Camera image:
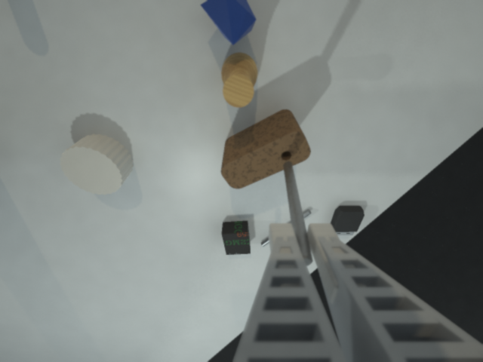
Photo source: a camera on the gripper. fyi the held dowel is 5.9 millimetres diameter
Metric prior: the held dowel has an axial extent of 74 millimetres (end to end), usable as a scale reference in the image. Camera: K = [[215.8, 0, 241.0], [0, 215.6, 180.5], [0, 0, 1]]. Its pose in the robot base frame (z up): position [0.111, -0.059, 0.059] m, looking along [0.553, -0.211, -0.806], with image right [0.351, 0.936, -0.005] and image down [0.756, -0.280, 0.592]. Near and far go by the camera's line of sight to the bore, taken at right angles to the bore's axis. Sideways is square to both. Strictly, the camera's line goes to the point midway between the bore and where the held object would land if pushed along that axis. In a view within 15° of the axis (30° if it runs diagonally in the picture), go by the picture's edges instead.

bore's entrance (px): [286, 155]
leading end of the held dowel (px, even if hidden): [287, 165]
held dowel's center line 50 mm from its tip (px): [297, 218]
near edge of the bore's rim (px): [284, 151]
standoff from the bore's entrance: 6 mm
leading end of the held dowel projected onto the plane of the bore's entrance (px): [286, 160]
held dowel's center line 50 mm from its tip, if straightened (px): [305, 222]
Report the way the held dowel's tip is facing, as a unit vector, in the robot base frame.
[0.08, 0.06, -0.99]
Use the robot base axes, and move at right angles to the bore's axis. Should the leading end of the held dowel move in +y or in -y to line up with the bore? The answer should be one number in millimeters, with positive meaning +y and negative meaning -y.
1
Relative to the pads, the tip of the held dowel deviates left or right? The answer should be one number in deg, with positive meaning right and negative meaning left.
5.3
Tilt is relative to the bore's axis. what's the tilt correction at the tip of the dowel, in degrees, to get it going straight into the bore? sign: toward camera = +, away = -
+4.5°
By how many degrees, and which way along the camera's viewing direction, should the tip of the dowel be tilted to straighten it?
4.5° toward the camera
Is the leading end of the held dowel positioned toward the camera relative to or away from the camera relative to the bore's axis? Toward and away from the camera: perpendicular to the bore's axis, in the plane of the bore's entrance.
away
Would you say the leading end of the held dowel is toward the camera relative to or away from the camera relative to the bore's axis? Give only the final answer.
away
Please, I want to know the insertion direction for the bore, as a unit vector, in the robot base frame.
[0.00, 0.00, -1.00]
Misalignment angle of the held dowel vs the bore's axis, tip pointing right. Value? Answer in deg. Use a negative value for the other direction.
3.6
